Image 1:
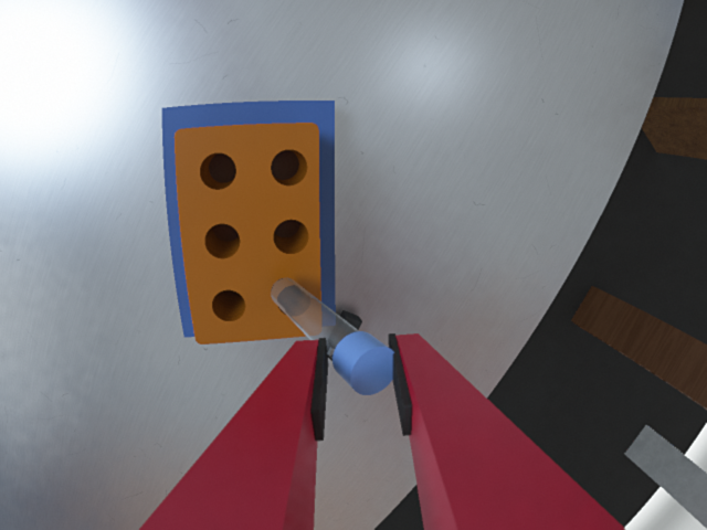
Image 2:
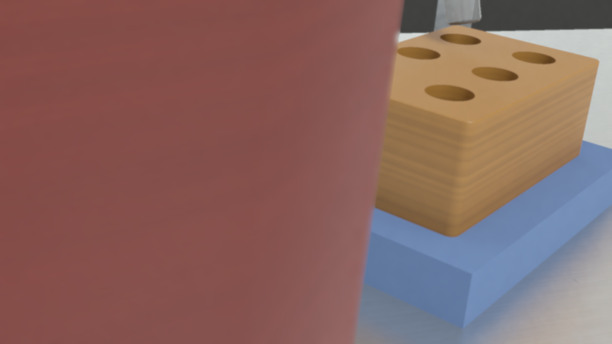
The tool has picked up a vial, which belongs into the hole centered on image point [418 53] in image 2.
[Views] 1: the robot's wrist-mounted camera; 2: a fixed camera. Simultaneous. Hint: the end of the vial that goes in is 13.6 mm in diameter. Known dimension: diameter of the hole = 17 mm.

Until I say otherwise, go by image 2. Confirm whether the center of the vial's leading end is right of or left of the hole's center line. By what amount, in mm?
16 mm right

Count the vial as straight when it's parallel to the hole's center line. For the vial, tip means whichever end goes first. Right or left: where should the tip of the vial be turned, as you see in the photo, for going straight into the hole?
left

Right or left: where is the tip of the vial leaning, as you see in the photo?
right

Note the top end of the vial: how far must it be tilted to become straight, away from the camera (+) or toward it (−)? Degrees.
-6°

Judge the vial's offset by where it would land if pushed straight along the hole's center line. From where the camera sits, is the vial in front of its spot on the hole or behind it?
behind
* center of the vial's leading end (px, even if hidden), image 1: (284, 291)
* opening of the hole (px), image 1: (291, 236)
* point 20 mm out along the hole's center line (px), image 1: (295, 247)
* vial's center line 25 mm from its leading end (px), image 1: (304, 309)
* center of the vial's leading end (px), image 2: (463, 22)
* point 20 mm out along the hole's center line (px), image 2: (425, 1)
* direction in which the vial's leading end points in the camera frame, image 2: [0.14, 0.95, 0.27]
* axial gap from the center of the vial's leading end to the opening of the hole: 10 mm
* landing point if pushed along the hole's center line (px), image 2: (460, 45)
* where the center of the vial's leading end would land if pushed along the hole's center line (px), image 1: (282, 284)
